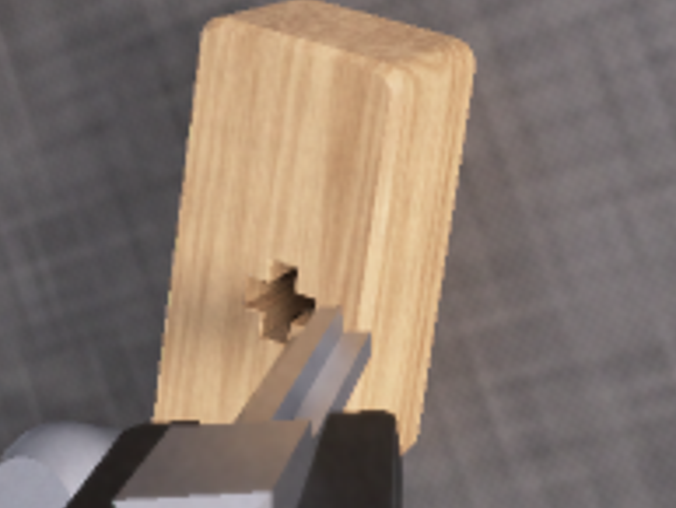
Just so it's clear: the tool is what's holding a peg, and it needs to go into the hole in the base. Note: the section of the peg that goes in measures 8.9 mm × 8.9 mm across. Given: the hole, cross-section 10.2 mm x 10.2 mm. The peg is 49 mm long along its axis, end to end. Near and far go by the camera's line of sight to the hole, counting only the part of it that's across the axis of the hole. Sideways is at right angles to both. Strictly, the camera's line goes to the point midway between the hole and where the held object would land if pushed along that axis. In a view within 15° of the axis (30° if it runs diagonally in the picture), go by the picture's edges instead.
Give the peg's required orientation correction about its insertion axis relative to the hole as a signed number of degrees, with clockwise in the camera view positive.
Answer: 14°
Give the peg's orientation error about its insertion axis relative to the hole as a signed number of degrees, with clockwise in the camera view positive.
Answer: -14°
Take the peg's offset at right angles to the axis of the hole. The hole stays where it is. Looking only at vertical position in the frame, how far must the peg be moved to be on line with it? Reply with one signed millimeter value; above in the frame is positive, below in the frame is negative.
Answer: +7 mm
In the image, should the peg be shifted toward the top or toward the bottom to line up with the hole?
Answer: Toward the top
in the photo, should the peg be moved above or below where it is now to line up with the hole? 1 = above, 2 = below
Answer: 1
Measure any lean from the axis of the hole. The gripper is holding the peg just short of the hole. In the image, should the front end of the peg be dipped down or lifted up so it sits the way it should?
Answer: down
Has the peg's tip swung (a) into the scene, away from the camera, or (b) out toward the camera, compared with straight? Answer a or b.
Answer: a
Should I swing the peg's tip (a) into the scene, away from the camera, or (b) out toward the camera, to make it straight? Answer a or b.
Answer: b
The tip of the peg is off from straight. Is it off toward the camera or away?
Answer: away
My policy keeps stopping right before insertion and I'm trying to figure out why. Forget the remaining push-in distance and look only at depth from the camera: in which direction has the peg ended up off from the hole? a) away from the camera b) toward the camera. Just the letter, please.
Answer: b
